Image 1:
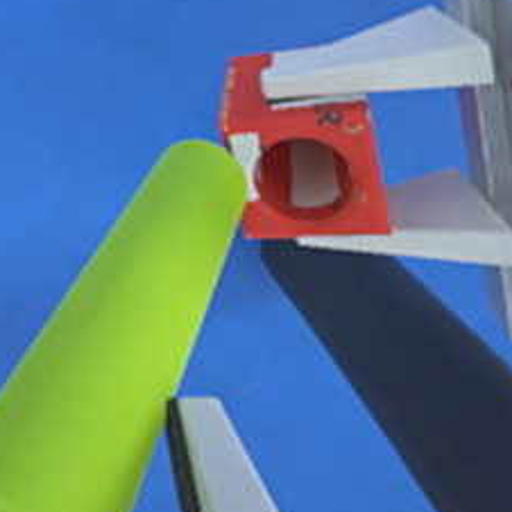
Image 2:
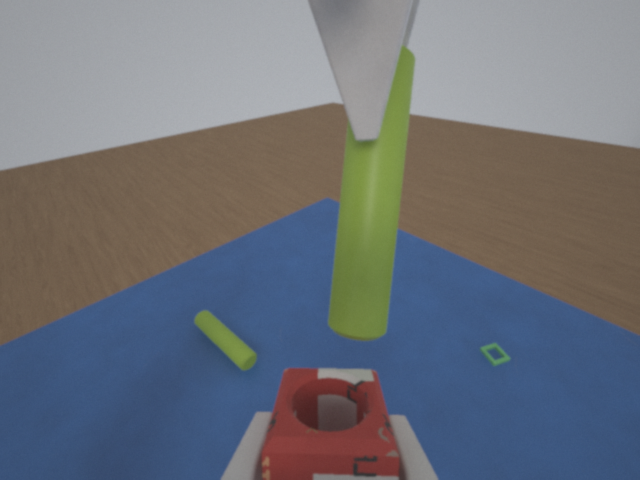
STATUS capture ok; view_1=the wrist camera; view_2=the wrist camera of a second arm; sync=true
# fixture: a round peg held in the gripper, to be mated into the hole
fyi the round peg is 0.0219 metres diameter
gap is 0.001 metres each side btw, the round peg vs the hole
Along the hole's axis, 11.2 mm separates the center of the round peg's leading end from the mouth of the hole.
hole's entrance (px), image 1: (302, 183)
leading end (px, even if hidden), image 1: (203, 177)
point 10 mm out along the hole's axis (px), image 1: (303, 206)
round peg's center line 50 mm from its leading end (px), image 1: (137, 303)
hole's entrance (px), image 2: (329, 396)
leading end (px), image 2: (356, 331)
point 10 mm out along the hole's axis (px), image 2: (329, 366)
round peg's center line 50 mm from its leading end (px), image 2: (369, 198)
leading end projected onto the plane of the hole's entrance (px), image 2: (355, 359)
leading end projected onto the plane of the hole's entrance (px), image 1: (207, 154)
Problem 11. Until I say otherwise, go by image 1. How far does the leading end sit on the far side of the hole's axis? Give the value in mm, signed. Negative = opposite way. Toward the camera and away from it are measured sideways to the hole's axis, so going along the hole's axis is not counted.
-4.4
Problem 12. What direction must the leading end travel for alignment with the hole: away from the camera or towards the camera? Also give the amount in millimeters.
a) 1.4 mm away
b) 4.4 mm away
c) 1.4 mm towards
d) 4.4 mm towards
b
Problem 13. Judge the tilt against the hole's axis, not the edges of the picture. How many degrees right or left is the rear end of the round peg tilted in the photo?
7.4° left.
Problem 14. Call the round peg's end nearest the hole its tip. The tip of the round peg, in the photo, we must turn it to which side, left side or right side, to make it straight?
left
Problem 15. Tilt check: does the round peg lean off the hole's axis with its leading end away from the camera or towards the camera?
away
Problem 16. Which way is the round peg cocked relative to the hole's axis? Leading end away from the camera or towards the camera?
away
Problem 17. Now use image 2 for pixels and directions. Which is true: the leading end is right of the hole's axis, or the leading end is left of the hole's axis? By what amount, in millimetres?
right, 8.8 mm
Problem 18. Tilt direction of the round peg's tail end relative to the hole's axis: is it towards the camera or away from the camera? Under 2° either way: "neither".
away
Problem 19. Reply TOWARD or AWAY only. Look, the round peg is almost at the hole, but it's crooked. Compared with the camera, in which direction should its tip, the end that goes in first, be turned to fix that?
AWAY
